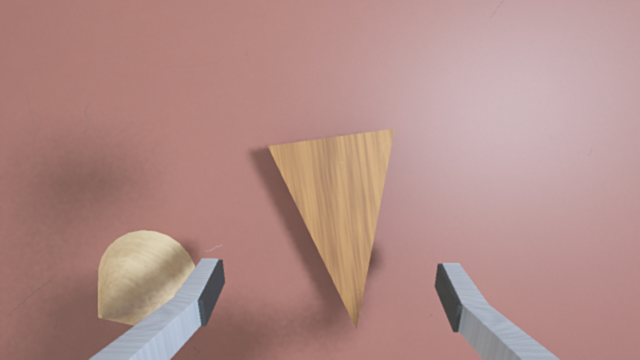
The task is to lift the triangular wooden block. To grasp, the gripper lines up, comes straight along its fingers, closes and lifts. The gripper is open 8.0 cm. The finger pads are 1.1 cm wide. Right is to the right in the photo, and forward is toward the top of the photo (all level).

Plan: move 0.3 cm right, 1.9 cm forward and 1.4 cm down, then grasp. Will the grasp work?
No

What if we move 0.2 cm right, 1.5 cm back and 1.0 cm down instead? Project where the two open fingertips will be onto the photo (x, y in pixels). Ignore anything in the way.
[238, 296] and [433, 300]

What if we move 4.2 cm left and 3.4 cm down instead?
[158, 244] and [325, 247]

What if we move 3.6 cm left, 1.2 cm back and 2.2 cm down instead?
[159, 279] and [338, 282]
